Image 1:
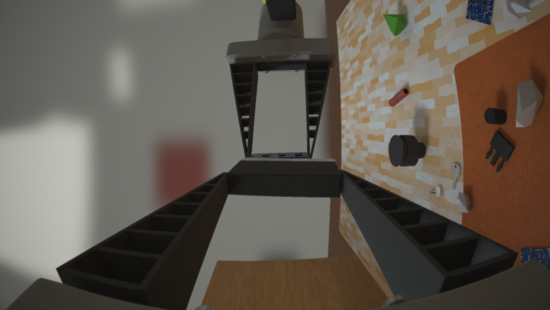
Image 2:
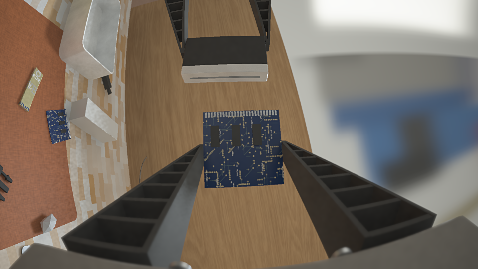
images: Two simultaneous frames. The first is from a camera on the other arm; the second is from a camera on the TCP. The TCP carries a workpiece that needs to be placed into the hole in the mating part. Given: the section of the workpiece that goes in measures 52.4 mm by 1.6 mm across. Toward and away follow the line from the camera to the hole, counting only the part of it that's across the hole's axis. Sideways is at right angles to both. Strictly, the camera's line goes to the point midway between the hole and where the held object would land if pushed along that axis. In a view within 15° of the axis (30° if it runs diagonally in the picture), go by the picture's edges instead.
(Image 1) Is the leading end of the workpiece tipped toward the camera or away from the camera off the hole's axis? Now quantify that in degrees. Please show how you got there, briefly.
Leading end at (275, 158)
50 mm back along its center line: (280, 153)
If it were straight, that would be at (282, 146)
The difference has a component of 7.5 px away from the camera
At about 0.99 px/mm, that's 7.5 / 0.99 = 7.6 mm
Its back end leans asin(7.6 / 50) = 9° that way, so its leading end points toward the camera
Answer: toward, 9°
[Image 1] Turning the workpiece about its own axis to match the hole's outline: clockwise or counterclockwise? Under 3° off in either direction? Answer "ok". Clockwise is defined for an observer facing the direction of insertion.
ok
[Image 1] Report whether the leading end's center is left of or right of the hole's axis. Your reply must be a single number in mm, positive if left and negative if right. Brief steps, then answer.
Leading end at (275, 158), hole at (287, 167)
Gap along the axis ≈ 27.7 mm
Pushed straight in, it lands at (270, 167)
Its miss has a component of 15.7 px left
Scale that way ≈ 1.45 px/mm
Offset = 15.7 / 1.45 = 10.8 mm
Answer: 10.8
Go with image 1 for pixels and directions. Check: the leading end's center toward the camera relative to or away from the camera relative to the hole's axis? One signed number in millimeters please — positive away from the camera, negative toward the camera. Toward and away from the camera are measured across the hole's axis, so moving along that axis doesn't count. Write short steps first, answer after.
Image 1: leading end at (275, 158), hole at (287, 167)
Image 2: leading end at (241, 110), hole at (224, 77)
Let g be the gap along the axis, d the offset away from image 1's camera, and s the offset to the right in image 1
s ≈ -10.8 mm
In image 1 it looks 4.4 mm out along the axis: 0.29 g - 0.95 d - 0.1 s = 4.4
In image 2 it looks 22.6 mm out along the axis: 0.83 g + 0.5 d + 0.25 s = 22.6
Solving: g = 27.5 mm, d = 4.9 mm
Answer: 4.9
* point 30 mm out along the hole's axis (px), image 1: (290, 157)
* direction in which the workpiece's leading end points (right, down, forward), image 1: [-0.09, 0.08, -0.99]
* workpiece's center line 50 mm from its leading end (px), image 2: (244, 184)
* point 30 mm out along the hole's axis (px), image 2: (223, 113)
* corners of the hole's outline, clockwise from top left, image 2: (189, 77), (260, 76), (260, 77), (190, 79)
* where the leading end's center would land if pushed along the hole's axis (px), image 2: (240, 77)
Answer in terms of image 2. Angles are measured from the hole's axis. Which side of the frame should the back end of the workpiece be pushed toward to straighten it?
Left
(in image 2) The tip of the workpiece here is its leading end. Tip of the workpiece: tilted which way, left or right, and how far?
2° to the left
